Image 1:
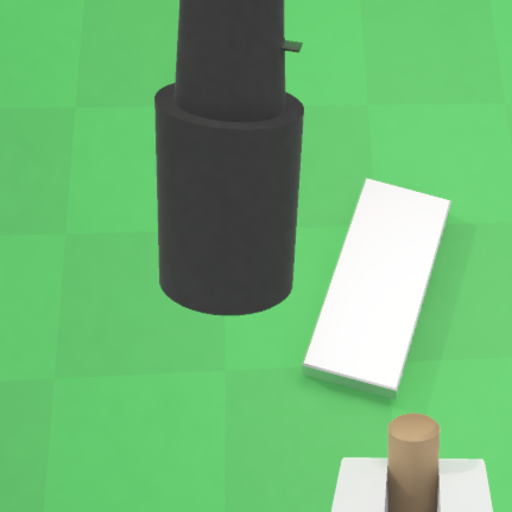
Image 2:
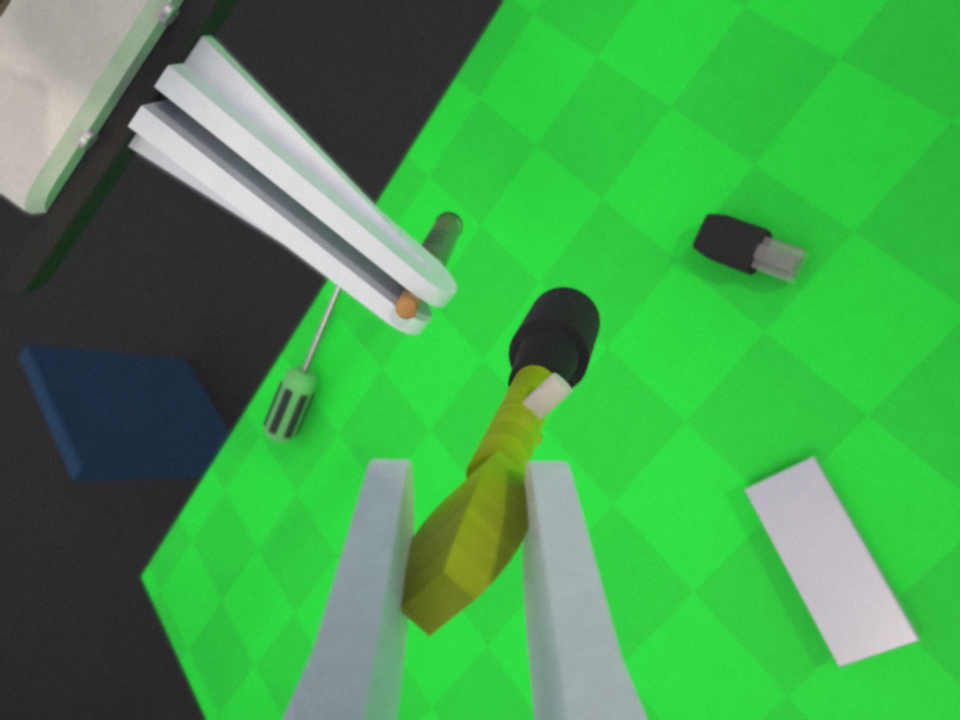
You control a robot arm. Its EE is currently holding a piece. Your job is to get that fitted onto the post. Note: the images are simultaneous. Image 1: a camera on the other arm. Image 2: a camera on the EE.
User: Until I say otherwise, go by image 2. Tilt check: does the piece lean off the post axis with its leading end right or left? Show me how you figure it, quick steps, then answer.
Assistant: Leading end at [564, 321]
50 mm back along its center line: [523, 411]
If it were straight, that would be at [575, 414]
The difference has a component of 50.4 px left
At about 5.86 px/mm, that's 50.4 / 5.86 = 8.6 mm
Its tail end leans asin(8.6 / 50) = 10° that way, so its leading end points right
So: right
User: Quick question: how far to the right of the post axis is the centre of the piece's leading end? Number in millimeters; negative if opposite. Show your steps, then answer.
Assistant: Leading end at [564, 321], post at [405, 309]
Gap along the axis ≈ 3.4 mm
Pushed straight on, it lands at [563, 316]
Its miss has a component of 156.3 px right
Scale that way ≈ 4.24 px/mm
Offset = 156.3 / 4.24 = 36.9 mm
So: 36.9
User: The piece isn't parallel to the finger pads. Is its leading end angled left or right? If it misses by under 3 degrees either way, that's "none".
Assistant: right
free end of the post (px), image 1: [413, 424]
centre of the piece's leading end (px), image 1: [227, 282]
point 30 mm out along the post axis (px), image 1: [418, 124]
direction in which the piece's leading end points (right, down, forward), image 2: [0.24, -0.34, 0.91]
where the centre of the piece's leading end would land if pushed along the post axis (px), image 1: [229, 307]
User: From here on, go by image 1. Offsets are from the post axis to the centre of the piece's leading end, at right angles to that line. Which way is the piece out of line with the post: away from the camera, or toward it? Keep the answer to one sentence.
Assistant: It is out of line away from the camera.
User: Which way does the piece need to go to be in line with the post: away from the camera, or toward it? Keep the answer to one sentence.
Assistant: It needs to go toward the camera.
